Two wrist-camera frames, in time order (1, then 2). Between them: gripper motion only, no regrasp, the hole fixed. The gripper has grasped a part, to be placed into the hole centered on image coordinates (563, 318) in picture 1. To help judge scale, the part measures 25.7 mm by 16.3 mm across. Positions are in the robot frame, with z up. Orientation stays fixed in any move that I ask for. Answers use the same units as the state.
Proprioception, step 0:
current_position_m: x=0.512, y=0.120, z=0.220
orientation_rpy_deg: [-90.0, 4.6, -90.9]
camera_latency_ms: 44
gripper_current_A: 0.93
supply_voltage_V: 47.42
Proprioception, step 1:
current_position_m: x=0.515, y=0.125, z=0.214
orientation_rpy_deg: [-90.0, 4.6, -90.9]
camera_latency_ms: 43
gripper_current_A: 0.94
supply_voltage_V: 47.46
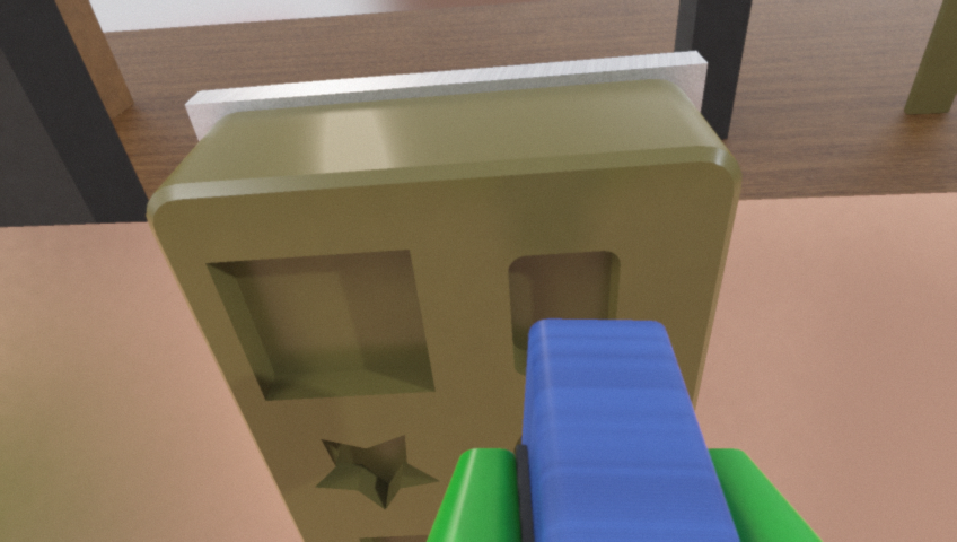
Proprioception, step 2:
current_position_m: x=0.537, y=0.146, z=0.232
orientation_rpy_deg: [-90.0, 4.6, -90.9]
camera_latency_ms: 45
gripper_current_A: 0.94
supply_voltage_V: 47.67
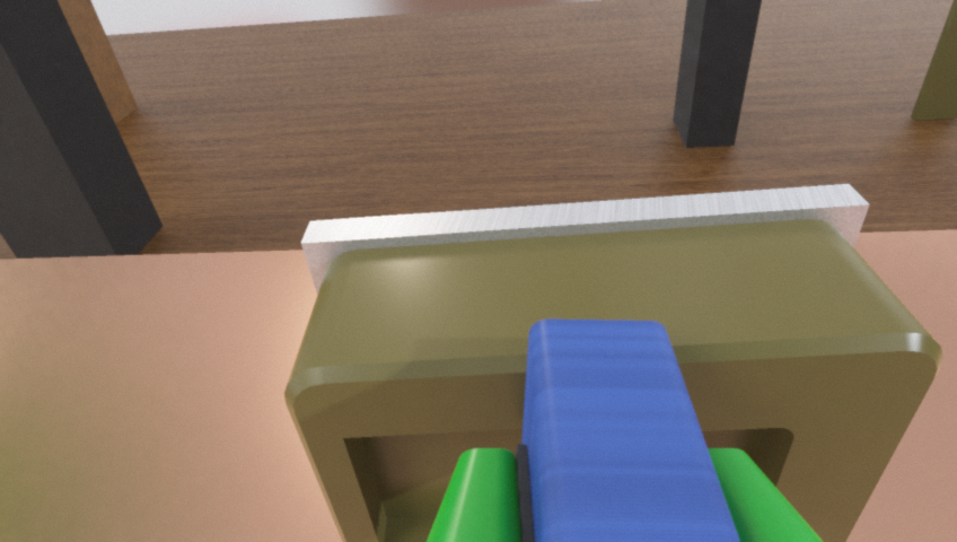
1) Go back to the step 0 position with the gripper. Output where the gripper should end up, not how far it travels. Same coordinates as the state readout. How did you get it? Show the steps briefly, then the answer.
Now at x=0.537, y=0.146, z=0.232
Move by x=-0.025, y=-0.026, z=-0.012
x: 0.537 - 0.025 = 0.512
y: 0.146 - 0.026 = 0.120
z: 0.232 - 0.012 = 0.220
=> x=0.512, y=0.120, z=0.220

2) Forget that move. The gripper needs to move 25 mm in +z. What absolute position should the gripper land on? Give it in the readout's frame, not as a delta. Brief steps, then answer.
Now at x=0.537, y=0.146, z=0.232
Move by x=0.000, y=0.000, z=0.025
x: 0.537 + 0.000 = 0.537
y: 0.146 + 0.000 = 0.146
z: 0.232 + 0.025 = 0.257
=> x=0.537, y=0.146, z=0.257
